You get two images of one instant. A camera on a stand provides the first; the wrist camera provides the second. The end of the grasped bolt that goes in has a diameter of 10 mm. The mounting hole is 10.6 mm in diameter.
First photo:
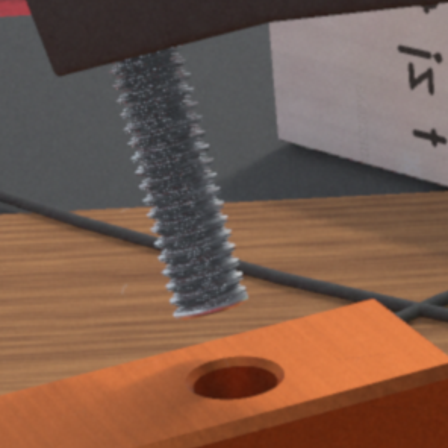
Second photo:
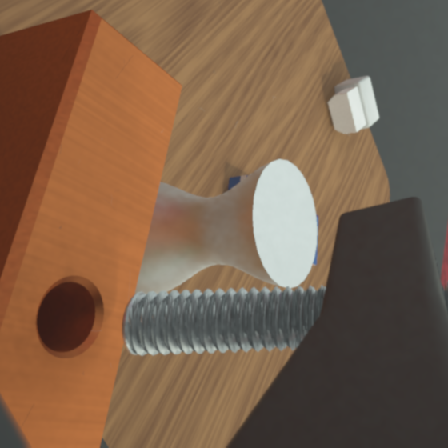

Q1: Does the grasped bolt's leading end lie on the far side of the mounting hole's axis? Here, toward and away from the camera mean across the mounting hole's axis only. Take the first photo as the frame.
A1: Yes
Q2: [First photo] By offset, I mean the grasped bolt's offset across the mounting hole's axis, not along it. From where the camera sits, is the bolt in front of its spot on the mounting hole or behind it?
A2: behind
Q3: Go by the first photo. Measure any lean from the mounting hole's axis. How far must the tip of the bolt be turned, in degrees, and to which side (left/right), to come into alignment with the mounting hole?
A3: 9 degrees, left
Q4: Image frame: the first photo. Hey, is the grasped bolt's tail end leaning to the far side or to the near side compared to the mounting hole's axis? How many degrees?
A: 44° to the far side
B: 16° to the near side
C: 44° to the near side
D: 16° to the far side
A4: D
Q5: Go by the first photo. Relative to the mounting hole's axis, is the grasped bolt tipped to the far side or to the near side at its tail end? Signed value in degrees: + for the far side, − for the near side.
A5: 16
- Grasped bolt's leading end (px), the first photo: (211, 309)
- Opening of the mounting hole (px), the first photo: (234, 377)
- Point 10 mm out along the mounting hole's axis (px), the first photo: (228, 303)
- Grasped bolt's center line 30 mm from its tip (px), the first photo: (150, 76)
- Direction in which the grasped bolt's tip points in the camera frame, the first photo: [0.25, 0.97, 0.06]
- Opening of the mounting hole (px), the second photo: (72, 316)
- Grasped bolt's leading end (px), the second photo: (135, 323)
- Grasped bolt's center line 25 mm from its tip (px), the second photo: (290, 317)
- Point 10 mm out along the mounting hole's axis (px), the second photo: (122, 313)
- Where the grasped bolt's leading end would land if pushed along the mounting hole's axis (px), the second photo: (102, 324)
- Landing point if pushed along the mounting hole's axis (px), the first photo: (216, 359)
